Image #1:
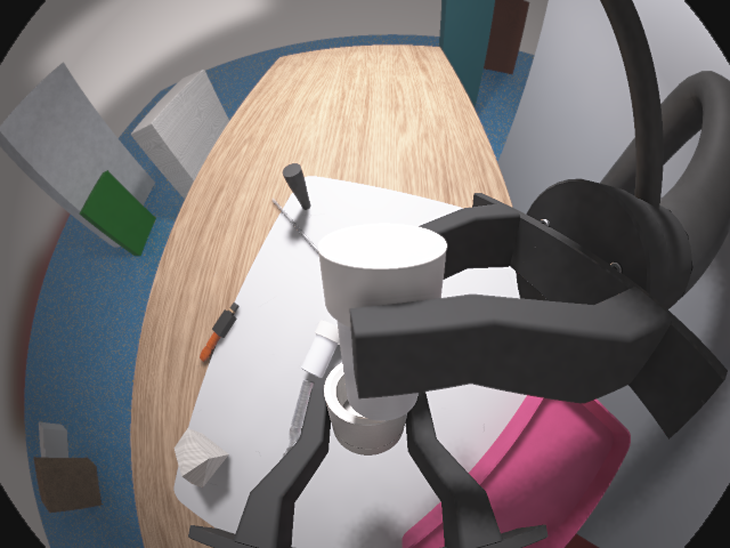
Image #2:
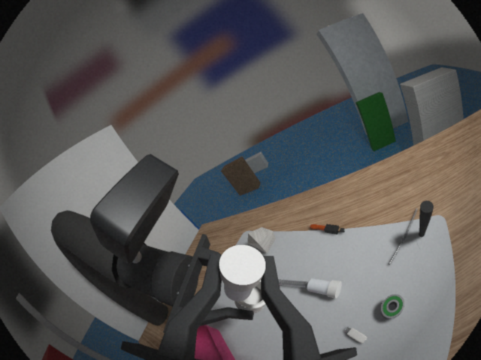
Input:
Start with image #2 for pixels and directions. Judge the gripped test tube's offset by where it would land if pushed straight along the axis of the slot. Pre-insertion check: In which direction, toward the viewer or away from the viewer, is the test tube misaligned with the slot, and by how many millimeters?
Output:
Toward the viewer, 3.7 mm
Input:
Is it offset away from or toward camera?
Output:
Toward
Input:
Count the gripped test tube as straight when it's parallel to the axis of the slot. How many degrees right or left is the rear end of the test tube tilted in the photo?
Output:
3° right.
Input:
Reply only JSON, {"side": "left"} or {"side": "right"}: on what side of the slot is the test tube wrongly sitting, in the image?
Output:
{"side": "left"}
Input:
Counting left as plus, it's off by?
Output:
12.5 mm
